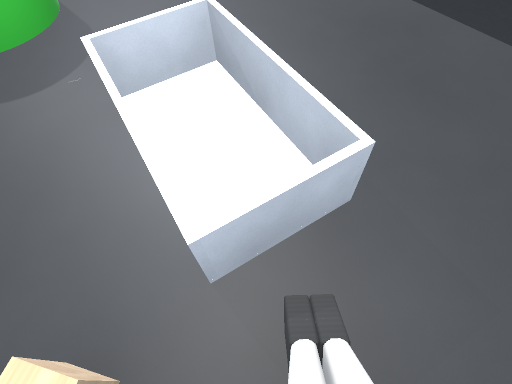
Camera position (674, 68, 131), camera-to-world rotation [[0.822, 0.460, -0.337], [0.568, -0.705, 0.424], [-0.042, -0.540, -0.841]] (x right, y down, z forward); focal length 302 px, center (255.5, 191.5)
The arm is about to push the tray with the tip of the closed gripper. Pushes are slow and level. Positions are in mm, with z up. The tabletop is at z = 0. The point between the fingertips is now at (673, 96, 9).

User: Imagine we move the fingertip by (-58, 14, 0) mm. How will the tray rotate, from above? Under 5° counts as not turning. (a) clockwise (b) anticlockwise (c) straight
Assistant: a
